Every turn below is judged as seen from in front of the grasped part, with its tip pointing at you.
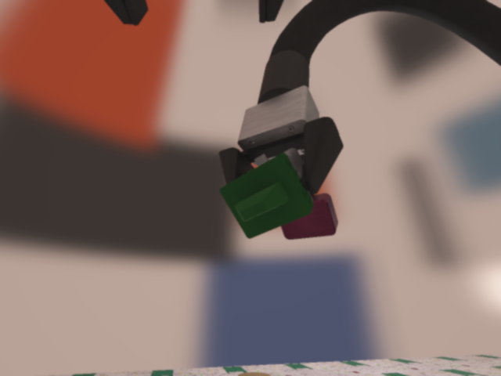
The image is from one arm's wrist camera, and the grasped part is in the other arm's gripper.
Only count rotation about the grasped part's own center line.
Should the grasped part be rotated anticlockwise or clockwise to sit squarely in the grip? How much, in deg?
Clockwise, 13°
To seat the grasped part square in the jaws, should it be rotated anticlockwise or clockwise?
Clockwise
